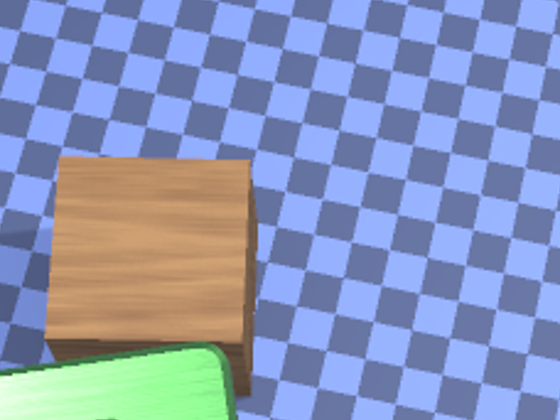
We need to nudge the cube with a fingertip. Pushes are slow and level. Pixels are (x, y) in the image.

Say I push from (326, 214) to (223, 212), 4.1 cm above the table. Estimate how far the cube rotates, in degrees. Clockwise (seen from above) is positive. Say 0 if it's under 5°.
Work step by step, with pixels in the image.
In the image, it goes mostly left.
The center of mass is at (157, 279). Projected to the push's height, it's at (154, 267).
The push's line passes above the center of mass.
Pushing left, above the center of mass, turns it counterclockwise.
Answer: -9
